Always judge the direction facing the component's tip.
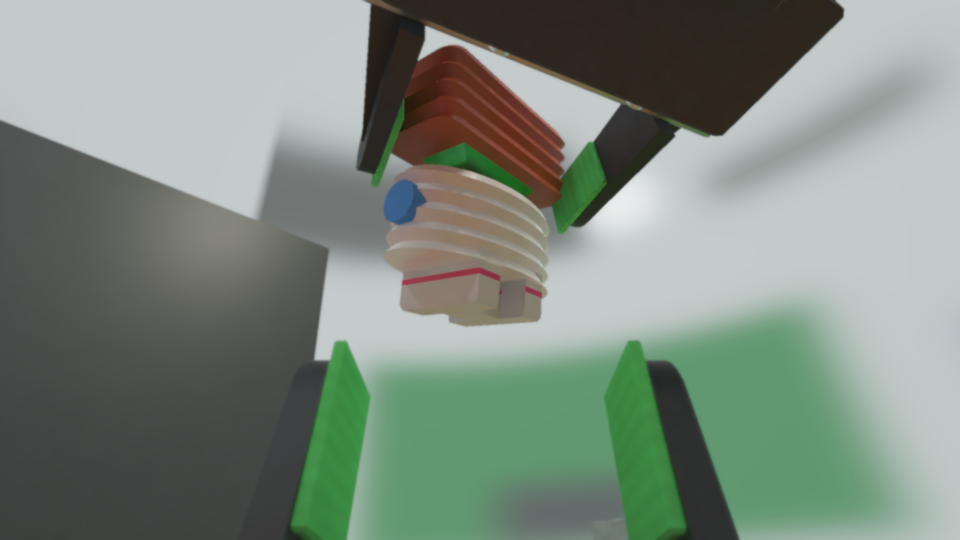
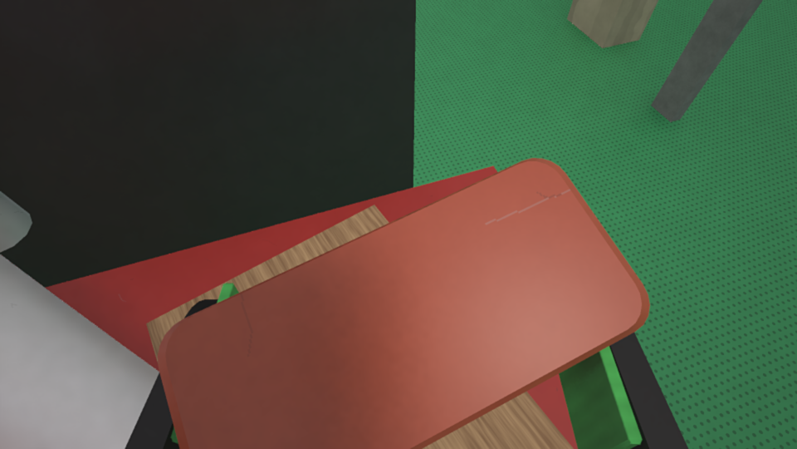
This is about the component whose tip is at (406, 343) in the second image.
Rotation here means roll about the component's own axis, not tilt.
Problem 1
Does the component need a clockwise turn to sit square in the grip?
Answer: No

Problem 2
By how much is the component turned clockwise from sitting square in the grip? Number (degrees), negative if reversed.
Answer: 26
